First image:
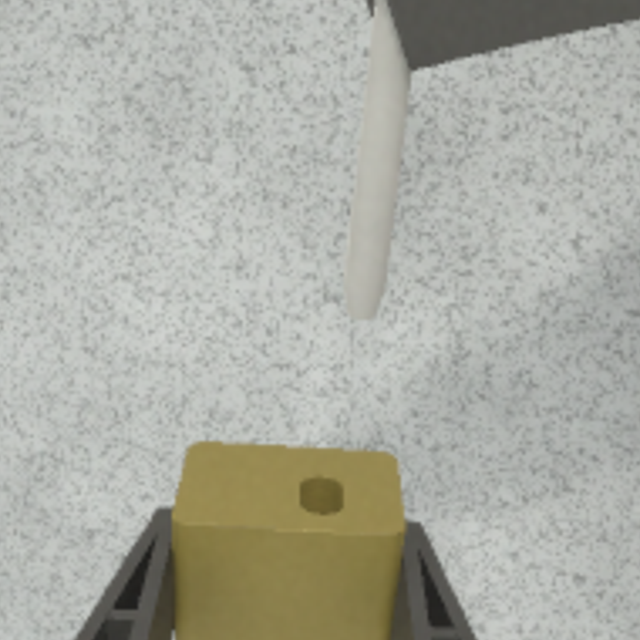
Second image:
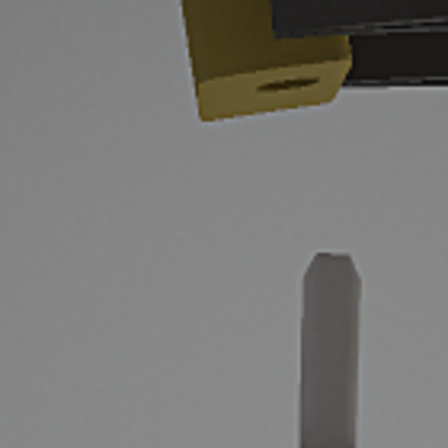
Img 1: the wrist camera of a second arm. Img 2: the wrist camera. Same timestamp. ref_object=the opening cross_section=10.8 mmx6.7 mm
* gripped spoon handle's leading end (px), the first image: (360, 315)
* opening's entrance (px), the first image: (321, 495)
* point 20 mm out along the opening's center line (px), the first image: (330, 373)
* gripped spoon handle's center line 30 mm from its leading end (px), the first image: (386, 94)
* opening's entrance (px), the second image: (287, 84)
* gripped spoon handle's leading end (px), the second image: (332, 254)
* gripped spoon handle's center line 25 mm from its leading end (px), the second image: (328, 407)
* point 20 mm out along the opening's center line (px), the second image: (306, 199)
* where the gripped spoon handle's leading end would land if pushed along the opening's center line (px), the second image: (303, 78)
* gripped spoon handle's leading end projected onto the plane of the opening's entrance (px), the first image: (343, 505)
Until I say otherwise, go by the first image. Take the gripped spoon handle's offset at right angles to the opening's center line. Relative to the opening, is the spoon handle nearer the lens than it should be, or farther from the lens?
Nearer
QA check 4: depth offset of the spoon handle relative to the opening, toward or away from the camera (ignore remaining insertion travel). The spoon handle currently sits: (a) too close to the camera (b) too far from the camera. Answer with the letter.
a
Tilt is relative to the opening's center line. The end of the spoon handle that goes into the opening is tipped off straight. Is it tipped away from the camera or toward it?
toward
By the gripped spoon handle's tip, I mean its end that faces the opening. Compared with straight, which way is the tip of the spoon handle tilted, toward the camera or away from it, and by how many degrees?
Toward the camera, 11°
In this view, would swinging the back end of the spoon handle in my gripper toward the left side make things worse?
No
